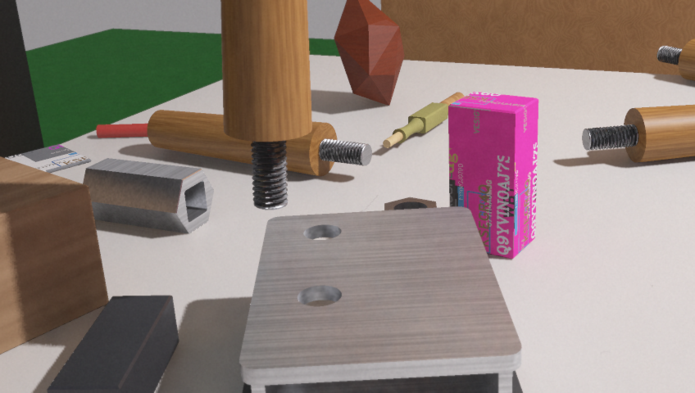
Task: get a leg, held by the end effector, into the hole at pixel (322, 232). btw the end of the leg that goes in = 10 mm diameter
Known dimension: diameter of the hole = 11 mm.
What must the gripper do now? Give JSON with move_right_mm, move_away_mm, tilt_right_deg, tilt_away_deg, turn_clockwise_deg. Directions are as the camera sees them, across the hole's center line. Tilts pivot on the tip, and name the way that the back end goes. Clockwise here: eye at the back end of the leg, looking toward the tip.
{"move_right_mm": 14.1, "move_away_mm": 3.0, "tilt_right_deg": -3, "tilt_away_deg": -1, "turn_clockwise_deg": 0}

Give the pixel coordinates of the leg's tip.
[270, 204]

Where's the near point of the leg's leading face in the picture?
[270, 210]

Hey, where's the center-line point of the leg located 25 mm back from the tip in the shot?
[267, 118]

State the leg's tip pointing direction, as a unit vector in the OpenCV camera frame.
[0.00, 0.94, 0.34]

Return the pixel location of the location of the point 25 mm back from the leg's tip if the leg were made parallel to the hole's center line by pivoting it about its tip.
[262, 118]

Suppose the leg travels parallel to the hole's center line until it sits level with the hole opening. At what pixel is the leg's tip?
[274, 240]
